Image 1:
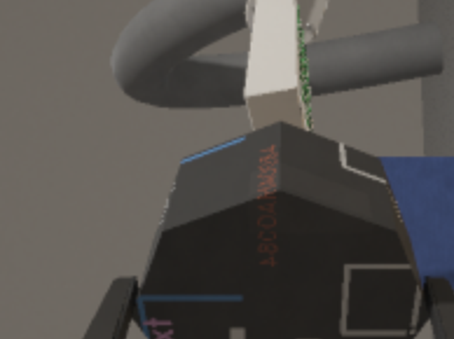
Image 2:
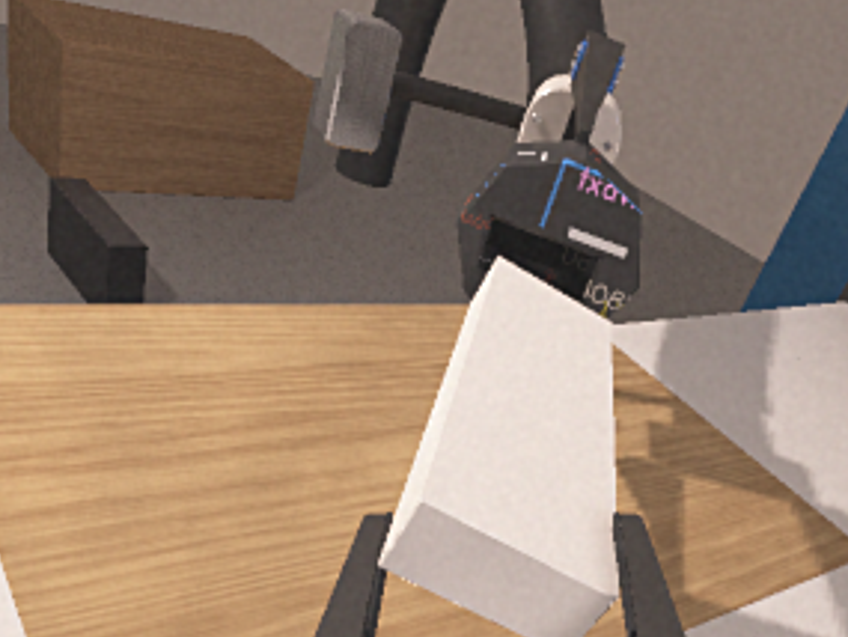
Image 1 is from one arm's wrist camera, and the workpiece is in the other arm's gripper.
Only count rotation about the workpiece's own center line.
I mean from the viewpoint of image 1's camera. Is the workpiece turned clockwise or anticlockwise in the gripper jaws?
anticlockwise
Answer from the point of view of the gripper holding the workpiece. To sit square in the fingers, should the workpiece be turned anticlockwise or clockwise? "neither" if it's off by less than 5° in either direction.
anticlockwise
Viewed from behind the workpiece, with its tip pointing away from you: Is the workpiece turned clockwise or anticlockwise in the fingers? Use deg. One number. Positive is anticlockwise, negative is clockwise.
-29.7
